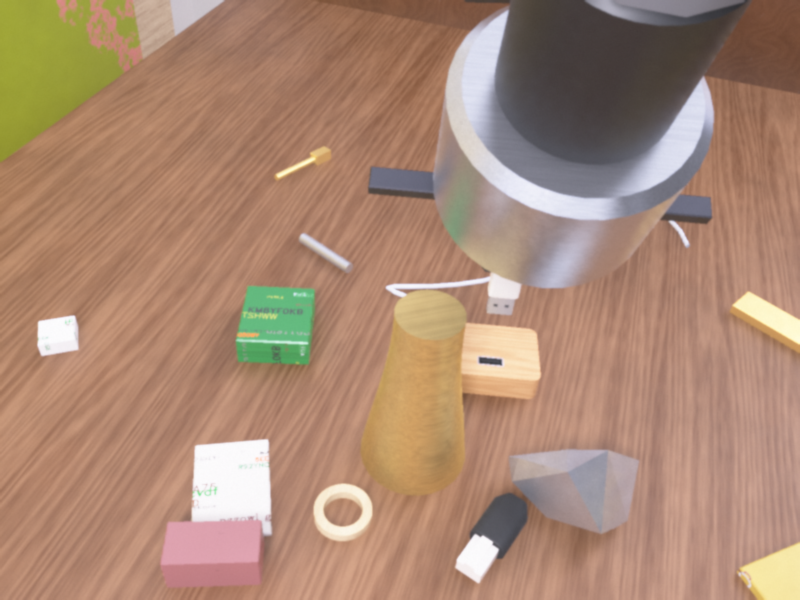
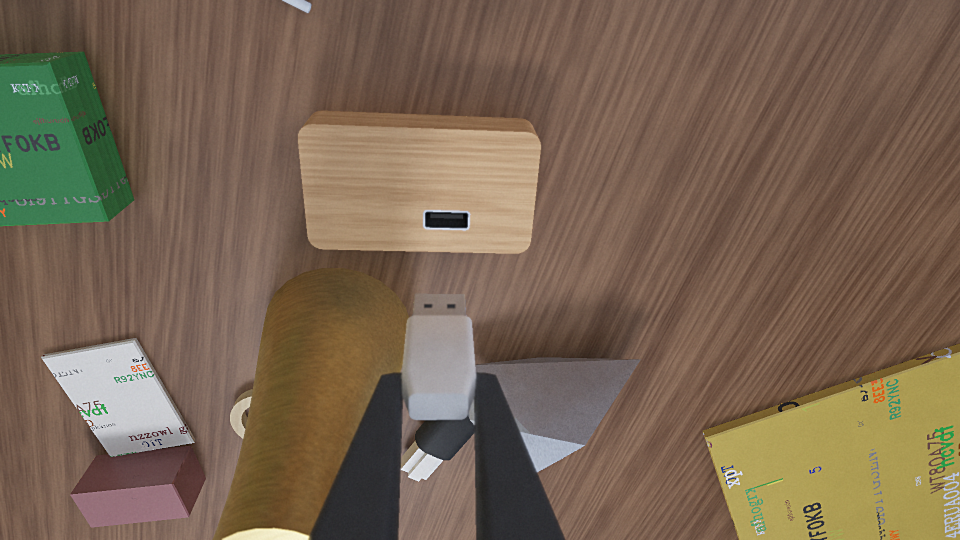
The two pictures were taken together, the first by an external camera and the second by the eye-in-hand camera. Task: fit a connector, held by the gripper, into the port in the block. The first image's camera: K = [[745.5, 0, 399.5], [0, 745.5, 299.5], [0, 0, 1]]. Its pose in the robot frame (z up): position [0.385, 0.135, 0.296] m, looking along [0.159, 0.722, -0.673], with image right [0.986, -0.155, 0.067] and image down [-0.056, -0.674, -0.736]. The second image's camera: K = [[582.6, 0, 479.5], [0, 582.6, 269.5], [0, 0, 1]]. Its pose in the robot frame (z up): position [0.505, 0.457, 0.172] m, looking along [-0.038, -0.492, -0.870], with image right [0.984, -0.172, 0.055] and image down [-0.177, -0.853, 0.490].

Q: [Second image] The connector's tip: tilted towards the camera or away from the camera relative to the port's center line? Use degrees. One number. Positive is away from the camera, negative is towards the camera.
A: 0.5
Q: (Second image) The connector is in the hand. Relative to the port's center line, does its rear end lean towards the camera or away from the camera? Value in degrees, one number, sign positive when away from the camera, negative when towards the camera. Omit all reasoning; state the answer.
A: -0.5
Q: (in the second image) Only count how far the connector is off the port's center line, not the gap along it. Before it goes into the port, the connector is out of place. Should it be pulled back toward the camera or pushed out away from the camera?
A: Pulled back
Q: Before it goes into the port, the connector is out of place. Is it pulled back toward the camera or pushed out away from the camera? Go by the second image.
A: Pushed out
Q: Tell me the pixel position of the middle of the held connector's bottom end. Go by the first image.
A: [499, 311]
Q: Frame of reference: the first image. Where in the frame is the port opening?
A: [490, 361]
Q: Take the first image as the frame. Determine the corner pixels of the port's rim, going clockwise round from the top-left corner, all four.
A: [478, 356], [502, 358], [502, 366], [478, 363]
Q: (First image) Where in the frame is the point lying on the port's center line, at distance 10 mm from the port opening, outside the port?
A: [493, 347]
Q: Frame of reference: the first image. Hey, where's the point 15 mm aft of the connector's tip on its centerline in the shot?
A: [504, 287]
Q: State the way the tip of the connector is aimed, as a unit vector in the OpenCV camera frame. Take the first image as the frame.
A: [-0.07, 0.74, 0.67]
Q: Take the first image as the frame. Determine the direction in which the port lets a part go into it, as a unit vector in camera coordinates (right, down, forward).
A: [-0.07, 0.74, 0.67]
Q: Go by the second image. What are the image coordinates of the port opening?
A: [446, 220]
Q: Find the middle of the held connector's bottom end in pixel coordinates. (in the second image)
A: [439, 301]
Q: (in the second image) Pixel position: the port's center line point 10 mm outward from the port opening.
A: [446, 234]
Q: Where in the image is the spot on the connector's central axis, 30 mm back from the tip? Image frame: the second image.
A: [438, 382]
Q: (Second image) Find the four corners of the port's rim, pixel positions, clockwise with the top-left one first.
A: [425, 211], [468, 212], [467, 228], [424, 227]
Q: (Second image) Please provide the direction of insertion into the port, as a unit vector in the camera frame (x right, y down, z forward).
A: [-0.05, -0.49, 0.87]
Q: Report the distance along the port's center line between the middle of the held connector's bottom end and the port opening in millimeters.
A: 39.0 mm
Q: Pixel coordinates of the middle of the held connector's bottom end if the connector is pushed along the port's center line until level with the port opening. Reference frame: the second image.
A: [440, 231]
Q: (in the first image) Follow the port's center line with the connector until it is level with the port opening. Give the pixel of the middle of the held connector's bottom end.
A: [487, 366]
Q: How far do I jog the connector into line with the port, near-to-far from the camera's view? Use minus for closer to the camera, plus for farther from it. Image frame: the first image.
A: +3.9 mm
